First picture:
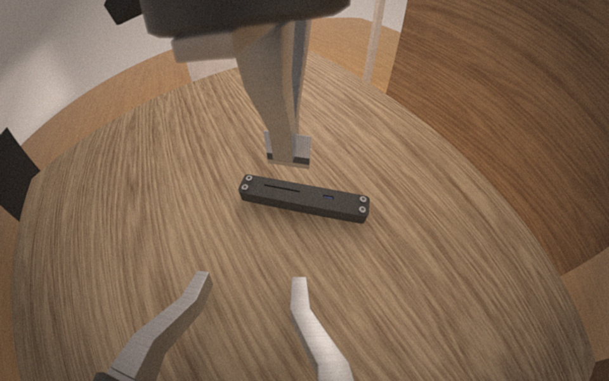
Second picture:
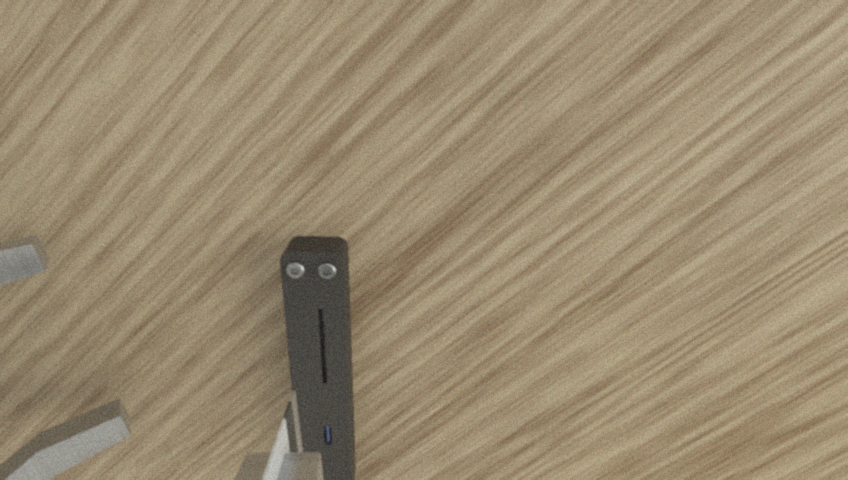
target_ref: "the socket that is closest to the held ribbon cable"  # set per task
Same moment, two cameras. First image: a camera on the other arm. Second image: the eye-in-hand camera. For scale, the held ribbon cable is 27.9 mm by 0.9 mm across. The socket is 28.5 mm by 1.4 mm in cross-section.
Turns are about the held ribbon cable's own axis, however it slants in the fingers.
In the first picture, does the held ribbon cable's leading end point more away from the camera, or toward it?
Away
